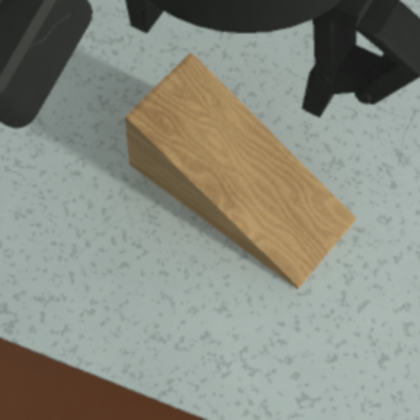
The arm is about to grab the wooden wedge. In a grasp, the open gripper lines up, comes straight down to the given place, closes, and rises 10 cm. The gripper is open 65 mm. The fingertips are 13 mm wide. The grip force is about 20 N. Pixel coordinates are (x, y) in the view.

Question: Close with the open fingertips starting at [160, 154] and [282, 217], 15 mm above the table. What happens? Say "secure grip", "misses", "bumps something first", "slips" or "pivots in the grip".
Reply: bumps something first
